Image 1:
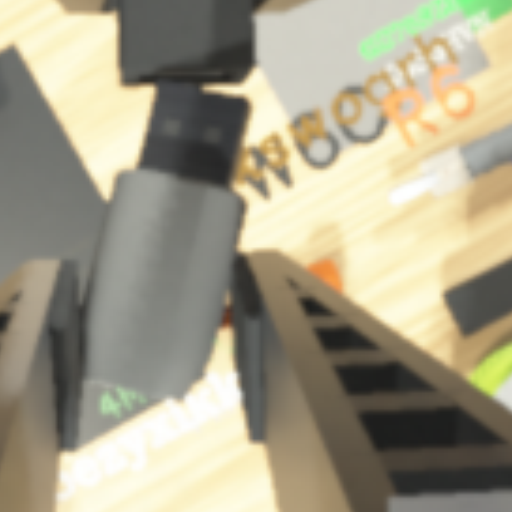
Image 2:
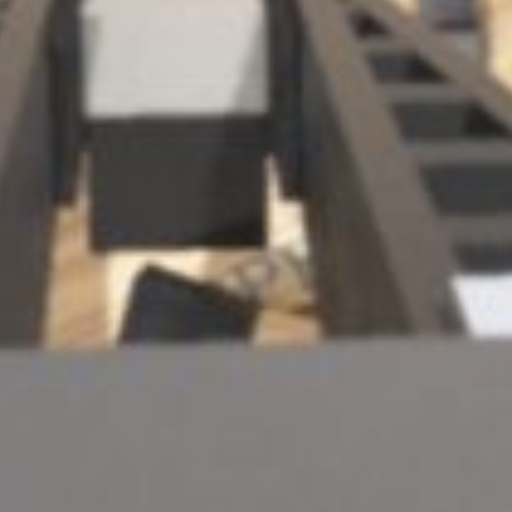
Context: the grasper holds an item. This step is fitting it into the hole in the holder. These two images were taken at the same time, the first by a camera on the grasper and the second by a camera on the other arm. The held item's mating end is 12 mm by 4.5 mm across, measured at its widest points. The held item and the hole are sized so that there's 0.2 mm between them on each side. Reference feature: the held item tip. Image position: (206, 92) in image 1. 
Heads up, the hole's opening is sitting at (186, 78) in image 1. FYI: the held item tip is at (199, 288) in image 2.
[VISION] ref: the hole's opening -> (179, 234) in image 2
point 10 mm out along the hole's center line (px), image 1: (189, 155)
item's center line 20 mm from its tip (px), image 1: (167, 247)
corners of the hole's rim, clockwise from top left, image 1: (140, 74), (237, 73), (231, 82), (137, 84)
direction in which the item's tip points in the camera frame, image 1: [0.24, -0.97, 0.09]
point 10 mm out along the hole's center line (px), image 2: (182, 331)
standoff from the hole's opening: 3.1 mm
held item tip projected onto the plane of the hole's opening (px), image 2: (198, 256)
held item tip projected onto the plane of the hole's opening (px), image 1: (205, 67)
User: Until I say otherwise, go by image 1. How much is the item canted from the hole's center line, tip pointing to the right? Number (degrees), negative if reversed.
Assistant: 16
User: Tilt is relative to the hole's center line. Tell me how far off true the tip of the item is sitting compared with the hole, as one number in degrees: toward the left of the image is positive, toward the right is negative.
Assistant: -16°
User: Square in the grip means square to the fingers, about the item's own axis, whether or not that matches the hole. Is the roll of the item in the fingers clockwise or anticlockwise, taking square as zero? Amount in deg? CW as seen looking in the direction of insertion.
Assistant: 12 degrees anticlockwise
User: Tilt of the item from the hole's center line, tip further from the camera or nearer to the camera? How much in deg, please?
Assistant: 2 degrees further
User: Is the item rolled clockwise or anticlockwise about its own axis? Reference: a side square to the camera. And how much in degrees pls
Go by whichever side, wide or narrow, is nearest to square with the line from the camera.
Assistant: 14 degrees anticlockwise
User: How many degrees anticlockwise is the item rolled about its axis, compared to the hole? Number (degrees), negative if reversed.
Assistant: 18
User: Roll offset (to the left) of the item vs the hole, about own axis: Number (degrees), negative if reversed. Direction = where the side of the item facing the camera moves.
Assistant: 18
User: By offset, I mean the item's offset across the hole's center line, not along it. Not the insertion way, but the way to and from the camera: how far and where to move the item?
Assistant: 5.2 mm farther from the camera
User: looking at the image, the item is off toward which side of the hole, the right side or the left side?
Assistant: the right side
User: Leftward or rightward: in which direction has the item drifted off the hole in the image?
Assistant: Rightward
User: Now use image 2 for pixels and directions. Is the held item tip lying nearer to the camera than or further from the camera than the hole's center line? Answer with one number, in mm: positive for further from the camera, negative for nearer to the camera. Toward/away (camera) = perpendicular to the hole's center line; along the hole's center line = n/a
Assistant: -5.4
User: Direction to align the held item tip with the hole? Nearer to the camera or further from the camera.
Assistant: further
